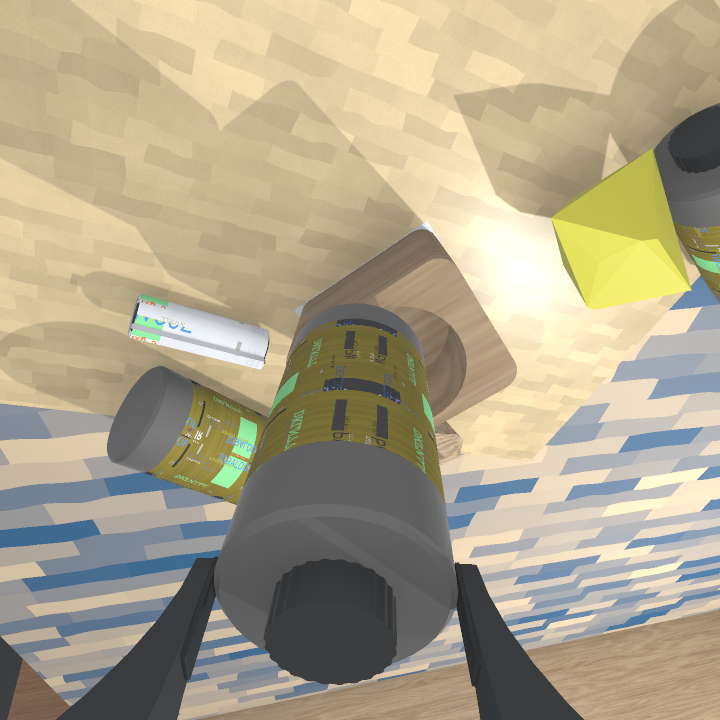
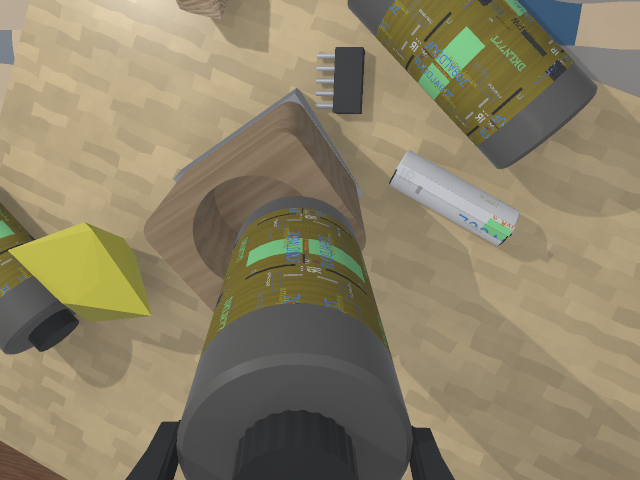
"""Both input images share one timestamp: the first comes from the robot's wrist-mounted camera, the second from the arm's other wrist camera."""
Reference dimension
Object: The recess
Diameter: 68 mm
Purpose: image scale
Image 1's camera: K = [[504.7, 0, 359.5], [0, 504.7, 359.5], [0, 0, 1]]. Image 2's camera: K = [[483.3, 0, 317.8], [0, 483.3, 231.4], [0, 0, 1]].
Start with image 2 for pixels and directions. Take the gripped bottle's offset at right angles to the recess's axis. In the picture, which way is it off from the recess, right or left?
right
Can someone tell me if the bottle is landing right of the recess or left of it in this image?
It's landing right of it.
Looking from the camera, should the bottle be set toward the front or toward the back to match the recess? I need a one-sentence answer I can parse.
It should be set toward the front.
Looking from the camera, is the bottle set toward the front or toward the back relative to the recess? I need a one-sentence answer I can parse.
It is set toward the back.
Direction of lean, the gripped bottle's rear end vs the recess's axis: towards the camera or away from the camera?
Towards
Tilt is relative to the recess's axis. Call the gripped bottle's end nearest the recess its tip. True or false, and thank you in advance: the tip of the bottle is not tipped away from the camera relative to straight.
False
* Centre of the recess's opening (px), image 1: (400, 369)
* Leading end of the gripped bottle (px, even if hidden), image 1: (357, 363)
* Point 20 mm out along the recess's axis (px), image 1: (403, 387)
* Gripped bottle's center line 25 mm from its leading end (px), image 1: (355, 389)
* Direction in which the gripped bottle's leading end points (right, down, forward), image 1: [0.04, -0.47, 0.88]
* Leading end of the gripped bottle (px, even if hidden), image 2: (297, 253)
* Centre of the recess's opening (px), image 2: (256, 235)
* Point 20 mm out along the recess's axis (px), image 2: (251, 253)
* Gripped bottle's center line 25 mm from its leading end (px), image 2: (297, 275)
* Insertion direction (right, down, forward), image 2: [0.00, -0.44, 0.90]
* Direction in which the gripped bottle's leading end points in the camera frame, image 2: [-0.04, -0.38, 0.93]
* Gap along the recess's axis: 7 mm
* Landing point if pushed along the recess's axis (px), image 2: (297, 247)
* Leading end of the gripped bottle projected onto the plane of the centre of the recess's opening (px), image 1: (357, 357)
